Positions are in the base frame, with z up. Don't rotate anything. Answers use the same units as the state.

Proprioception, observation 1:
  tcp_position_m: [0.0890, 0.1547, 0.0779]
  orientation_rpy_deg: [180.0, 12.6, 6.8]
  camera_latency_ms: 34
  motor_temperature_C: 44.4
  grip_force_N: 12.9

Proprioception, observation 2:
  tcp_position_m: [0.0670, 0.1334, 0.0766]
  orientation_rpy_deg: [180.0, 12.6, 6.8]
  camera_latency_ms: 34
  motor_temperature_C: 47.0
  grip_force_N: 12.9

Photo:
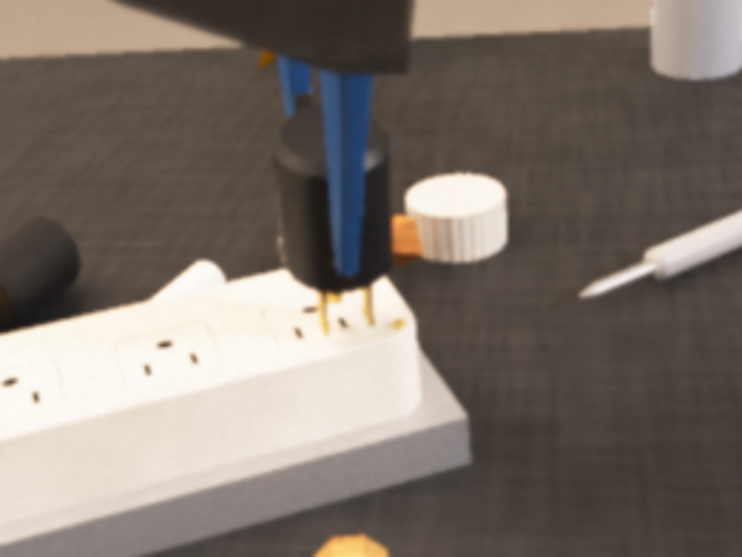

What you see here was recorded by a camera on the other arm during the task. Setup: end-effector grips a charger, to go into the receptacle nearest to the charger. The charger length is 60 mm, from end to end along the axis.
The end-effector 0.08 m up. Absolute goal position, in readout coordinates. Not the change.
[0.0670, 0.1334, 0.1566]
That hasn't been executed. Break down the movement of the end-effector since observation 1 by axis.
[-0.0220, -0.0213, -0.0013]
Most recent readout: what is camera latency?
34 ms
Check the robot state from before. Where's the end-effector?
[0.0670, 0.1334, 0.0766]
